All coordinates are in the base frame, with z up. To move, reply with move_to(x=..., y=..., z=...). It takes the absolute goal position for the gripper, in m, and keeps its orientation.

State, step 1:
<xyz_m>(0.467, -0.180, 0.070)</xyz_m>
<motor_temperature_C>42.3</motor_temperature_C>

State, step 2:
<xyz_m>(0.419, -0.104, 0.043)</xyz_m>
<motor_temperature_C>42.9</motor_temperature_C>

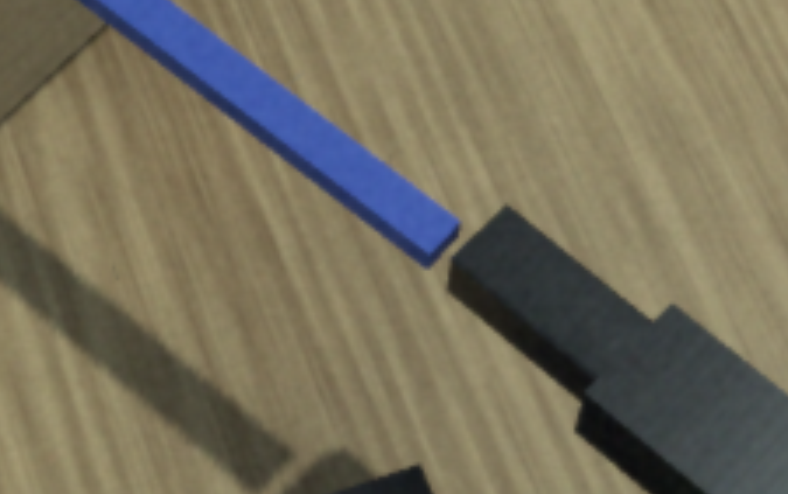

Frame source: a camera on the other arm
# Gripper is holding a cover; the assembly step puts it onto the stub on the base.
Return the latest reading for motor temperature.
42.9 C

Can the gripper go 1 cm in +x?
move_to(x=0.429, y=-0.104, z=0.043)
